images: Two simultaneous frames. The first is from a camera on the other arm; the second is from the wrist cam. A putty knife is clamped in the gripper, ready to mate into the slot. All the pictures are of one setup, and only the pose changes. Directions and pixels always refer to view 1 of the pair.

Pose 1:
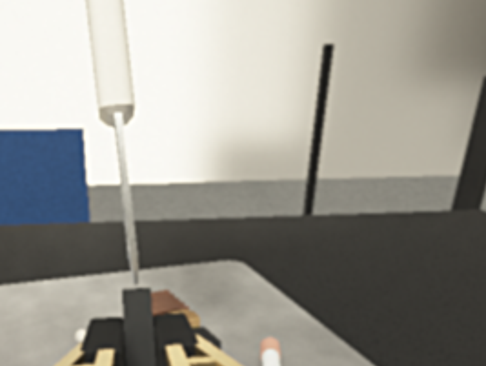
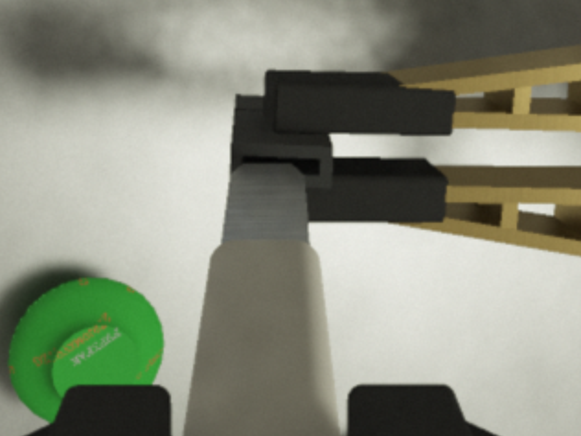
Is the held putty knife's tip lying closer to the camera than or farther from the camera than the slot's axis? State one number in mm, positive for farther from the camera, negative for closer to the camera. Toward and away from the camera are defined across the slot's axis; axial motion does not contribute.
3

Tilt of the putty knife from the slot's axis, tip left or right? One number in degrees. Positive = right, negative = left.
3

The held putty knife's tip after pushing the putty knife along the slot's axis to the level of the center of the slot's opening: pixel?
(136, 288)

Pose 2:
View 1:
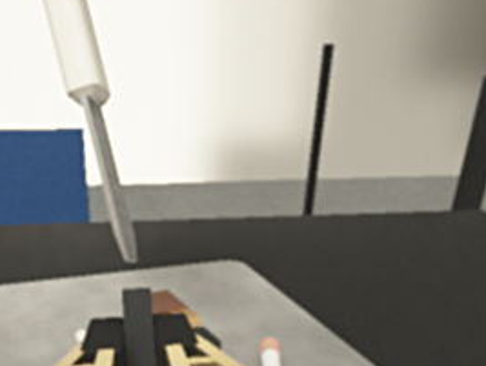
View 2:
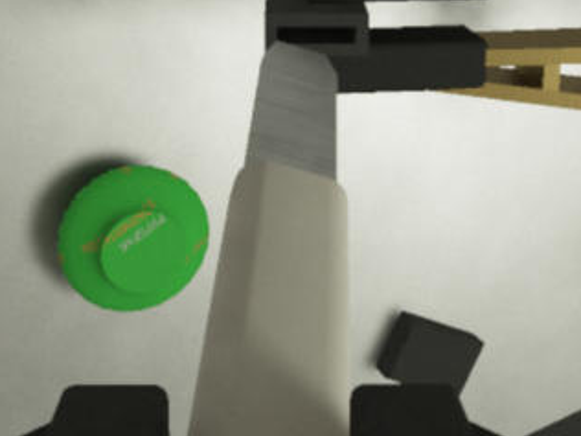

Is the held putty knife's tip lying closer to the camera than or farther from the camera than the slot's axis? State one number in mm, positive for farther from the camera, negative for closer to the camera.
3

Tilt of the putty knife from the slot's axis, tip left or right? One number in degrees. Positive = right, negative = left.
11

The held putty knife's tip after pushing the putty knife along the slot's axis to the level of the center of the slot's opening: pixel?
(133, 288)

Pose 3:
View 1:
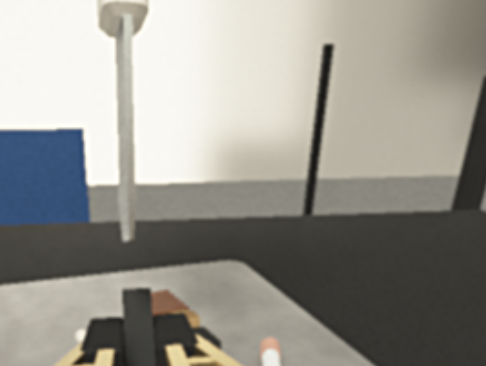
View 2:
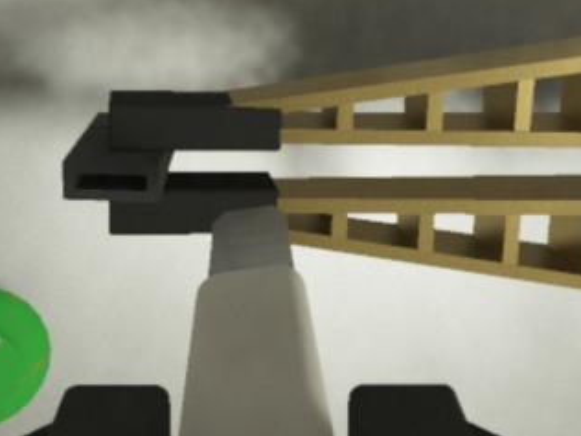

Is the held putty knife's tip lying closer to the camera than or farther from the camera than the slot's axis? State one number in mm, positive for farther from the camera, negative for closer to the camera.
-27

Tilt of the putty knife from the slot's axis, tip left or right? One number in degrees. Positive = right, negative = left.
-2

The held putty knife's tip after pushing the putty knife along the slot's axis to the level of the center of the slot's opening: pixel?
(131, 292)

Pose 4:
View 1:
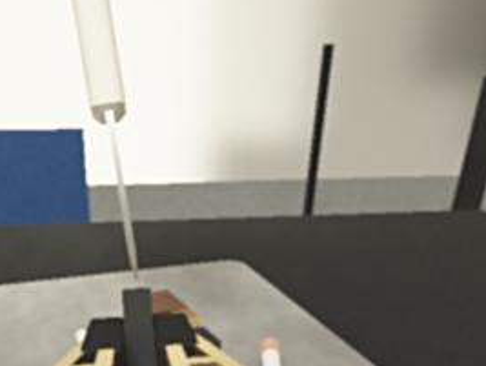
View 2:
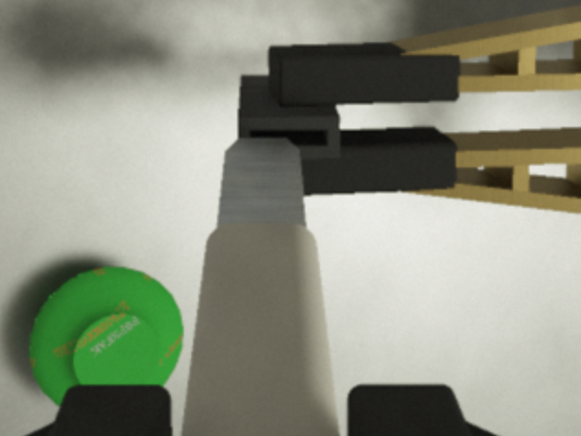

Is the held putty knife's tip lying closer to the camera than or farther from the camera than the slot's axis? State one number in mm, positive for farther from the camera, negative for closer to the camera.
5

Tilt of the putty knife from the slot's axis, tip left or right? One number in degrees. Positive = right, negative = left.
6

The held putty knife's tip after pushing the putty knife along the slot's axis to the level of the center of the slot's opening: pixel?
(137, 288)

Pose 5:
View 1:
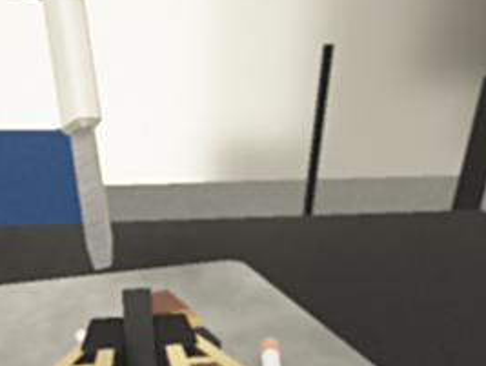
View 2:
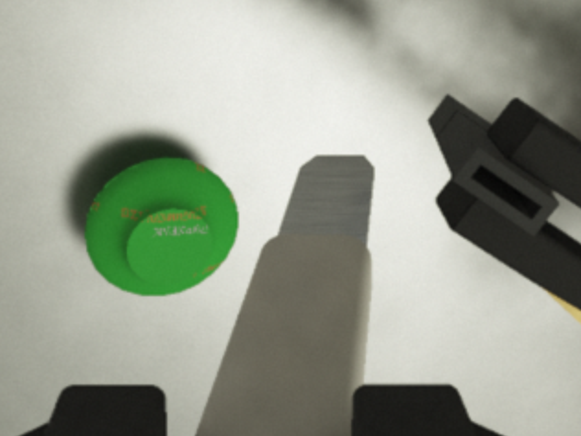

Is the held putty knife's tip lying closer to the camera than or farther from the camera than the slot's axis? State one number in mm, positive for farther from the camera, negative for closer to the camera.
31

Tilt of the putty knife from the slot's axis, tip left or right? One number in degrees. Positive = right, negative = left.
5

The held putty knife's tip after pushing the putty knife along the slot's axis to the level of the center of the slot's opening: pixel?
(104, 288)

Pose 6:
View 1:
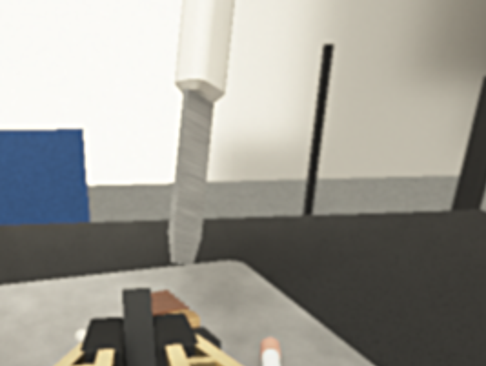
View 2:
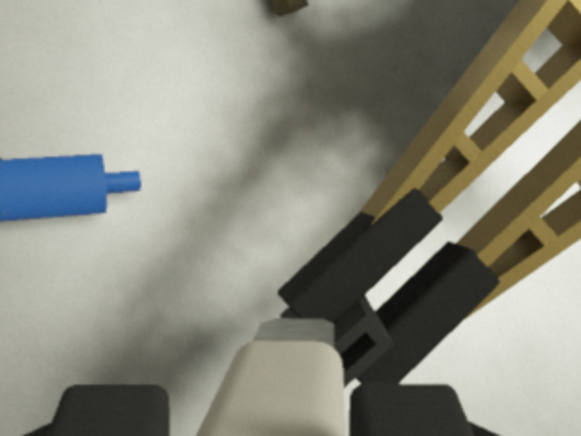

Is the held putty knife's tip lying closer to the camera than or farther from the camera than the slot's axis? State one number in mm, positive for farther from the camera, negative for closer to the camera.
1

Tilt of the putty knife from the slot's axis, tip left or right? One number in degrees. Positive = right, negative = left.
-9

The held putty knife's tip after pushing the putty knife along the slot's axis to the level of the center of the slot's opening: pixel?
(183, 286)
